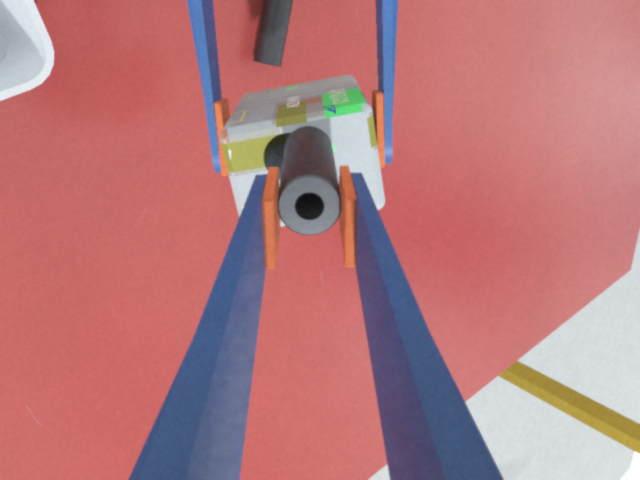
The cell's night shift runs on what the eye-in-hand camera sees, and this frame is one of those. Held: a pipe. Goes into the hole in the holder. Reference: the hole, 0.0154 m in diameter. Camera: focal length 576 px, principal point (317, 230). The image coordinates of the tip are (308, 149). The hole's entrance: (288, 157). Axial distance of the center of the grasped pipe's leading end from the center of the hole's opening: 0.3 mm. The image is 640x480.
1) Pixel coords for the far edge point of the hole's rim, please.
(287, 181)

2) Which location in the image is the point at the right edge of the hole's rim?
(313, 158)

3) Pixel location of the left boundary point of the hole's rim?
(263, 156)

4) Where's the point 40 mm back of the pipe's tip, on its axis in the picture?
(309, 192)

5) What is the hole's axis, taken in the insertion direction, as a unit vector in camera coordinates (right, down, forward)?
[-0.02, -0.38, 0.92]

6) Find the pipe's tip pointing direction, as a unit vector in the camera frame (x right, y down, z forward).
[-0.02, -0.38, 0.92]

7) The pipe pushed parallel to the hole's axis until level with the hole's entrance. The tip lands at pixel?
(308, 149)

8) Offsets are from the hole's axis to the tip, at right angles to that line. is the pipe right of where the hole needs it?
yes

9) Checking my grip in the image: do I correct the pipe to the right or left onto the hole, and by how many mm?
Left, 6.1 mm

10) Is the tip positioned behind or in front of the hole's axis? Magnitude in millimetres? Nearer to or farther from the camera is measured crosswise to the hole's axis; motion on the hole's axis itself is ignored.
in front, 2.9 mm
